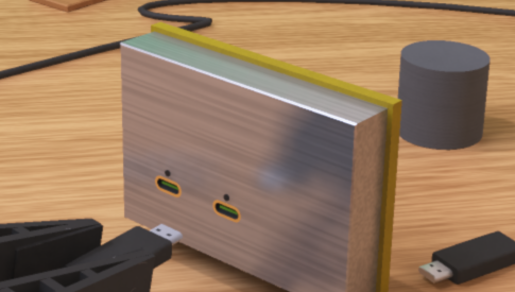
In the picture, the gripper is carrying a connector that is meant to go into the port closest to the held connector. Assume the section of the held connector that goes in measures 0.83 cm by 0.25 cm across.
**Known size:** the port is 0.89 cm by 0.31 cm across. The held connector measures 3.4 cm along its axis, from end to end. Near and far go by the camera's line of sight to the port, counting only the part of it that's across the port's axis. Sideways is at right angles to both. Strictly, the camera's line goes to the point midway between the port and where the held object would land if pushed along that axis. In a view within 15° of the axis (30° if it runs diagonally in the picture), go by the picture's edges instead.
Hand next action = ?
Tilt the connector's tail end 2° up in the image and 3° farther from the camera, pivoting on its tip. Roll it 3° counterclockwise, as seen from its tail end. Shift the connector 1.9 mm down in the image and 2.0 mm closer to the camera. Then slide it straight in.

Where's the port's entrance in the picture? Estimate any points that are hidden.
[226, 211]

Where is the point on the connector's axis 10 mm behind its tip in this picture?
[146, 246]

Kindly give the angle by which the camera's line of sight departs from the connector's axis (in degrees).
48°

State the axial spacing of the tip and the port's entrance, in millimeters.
19.2 mm

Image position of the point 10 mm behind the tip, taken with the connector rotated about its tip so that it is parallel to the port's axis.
[144, 245]

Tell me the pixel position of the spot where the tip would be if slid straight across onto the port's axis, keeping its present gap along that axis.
[179, 235]

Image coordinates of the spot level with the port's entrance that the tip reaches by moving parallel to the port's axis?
[219, 207]
